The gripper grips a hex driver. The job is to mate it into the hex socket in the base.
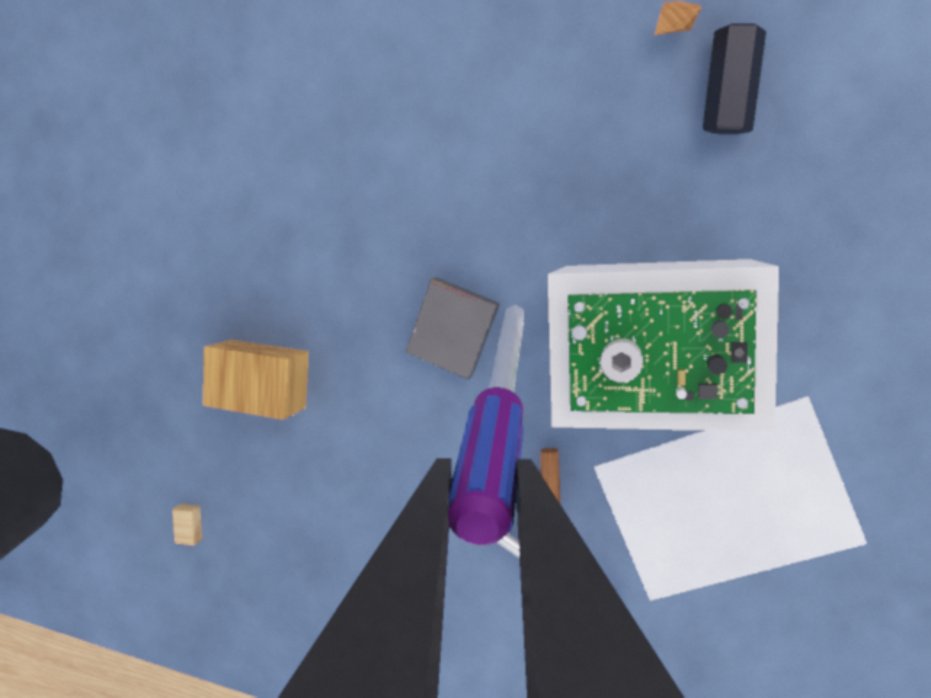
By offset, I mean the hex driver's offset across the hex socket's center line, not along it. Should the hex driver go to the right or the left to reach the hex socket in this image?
The right
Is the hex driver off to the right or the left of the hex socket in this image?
The left
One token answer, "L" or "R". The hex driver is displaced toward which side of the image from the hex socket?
L
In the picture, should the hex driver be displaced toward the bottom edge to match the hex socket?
Yes
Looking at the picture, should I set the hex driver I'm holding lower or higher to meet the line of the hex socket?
lower
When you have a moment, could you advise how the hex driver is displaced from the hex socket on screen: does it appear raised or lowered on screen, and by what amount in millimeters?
Raised, 20.8 mm
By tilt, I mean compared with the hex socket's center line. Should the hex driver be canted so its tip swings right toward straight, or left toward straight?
Right
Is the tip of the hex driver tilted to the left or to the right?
The tip is tilted to the left.
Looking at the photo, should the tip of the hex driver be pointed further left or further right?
It should be pointed further right.
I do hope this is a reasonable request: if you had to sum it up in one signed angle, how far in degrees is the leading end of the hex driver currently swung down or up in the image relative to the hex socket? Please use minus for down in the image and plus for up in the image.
+18°
